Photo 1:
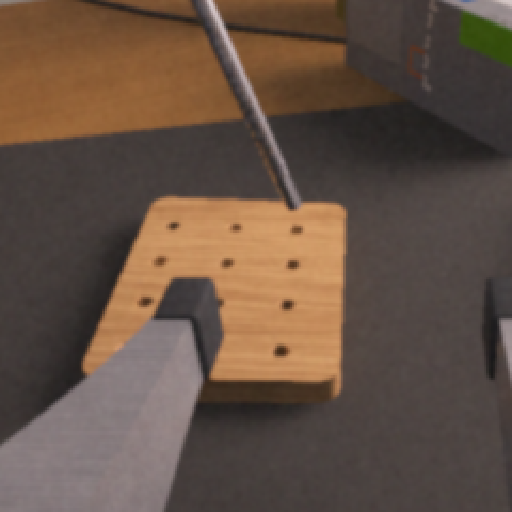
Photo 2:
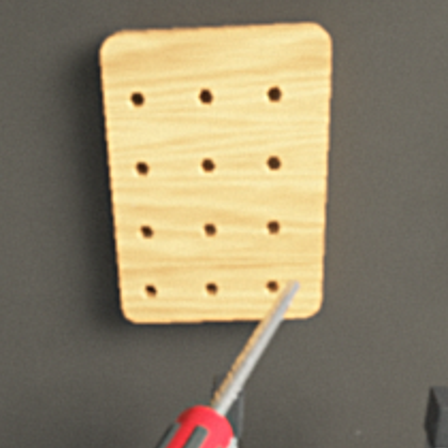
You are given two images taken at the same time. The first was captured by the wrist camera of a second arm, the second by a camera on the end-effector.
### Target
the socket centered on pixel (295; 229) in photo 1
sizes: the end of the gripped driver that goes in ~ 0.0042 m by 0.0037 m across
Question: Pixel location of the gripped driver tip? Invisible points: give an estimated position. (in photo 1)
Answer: [294, 207]
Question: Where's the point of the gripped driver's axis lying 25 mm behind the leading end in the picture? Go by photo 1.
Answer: [256, 123]
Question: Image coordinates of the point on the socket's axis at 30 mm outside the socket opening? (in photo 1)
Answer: [294, 148]
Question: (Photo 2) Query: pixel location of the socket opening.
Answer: [273, 94]
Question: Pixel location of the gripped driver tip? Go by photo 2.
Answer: [293, 285]
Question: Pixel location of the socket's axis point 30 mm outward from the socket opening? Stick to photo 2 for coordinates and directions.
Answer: [282, 114]
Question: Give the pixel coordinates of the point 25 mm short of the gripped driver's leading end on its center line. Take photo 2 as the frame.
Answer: [269, 323]
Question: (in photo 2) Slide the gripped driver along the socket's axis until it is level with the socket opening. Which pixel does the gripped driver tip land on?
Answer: [282, 244]
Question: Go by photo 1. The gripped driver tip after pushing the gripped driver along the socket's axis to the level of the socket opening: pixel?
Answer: [296, 316]
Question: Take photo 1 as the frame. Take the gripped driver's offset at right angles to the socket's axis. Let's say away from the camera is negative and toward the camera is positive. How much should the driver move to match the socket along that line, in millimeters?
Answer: -44 mm
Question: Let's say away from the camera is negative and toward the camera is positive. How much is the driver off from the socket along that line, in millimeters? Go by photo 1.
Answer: +44 mm
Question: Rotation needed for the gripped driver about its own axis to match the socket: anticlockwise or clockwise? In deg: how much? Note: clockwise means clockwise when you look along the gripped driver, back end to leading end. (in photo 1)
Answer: Hard to tell from this view: probably between 2° clockwise and 32° anticlockwise. I'd look again from closer, or from another side.
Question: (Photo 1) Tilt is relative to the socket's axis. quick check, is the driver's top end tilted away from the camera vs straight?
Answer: no
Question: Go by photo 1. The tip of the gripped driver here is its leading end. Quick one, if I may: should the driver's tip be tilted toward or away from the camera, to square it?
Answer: Toward
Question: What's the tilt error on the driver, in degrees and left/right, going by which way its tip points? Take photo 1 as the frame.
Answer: 20° right
